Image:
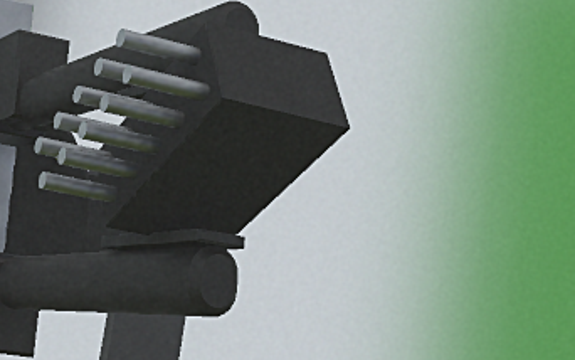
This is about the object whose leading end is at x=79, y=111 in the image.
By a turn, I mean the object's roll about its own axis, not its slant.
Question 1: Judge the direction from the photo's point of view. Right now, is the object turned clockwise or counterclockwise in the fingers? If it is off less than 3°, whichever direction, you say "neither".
counterclockwise
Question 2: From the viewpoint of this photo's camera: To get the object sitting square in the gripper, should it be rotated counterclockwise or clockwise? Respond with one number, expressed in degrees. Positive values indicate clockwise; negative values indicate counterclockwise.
+29
